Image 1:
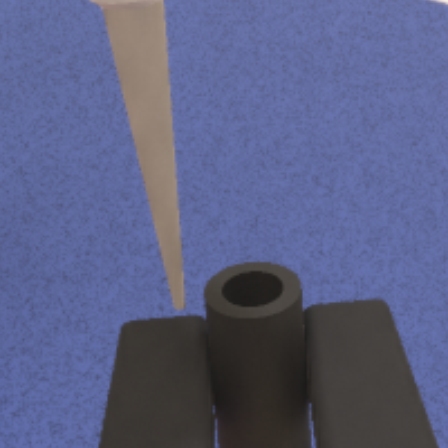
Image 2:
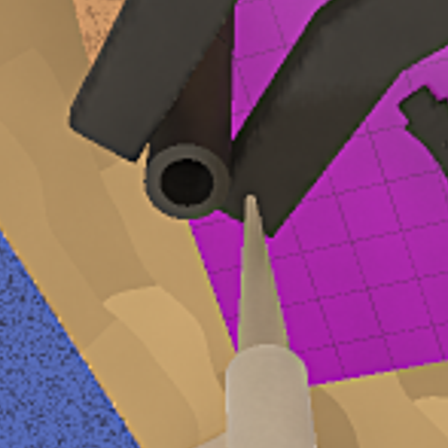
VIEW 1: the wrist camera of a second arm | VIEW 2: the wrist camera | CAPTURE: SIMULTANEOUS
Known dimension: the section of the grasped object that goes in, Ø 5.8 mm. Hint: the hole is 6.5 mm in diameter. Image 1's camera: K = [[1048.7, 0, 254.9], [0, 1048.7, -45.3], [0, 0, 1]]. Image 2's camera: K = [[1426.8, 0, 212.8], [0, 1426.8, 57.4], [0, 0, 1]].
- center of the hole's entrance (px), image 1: x=252, y=288
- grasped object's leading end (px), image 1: x=179, y=306
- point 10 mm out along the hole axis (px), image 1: x=245, y=202
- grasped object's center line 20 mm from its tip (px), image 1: x=152, y=128
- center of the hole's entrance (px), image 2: x=186, y=182
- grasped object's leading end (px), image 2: x=250, y=199
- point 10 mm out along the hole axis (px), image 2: x=183, y=226
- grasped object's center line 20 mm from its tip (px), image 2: x=258, y=295
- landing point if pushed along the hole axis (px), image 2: x=250, y=198
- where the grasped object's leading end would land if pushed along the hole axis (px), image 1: x=179, y=307
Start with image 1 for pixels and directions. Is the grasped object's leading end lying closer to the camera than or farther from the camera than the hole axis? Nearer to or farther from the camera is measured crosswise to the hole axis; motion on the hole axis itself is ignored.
closer
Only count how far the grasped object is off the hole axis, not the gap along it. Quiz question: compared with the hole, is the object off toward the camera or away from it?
Toward it
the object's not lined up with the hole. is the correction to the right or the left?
to the right
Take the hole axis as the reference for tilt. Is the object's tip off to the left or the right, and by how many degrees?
The right, 3°
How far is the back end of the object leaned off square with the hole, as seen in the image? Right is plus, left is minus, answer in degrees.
-3°
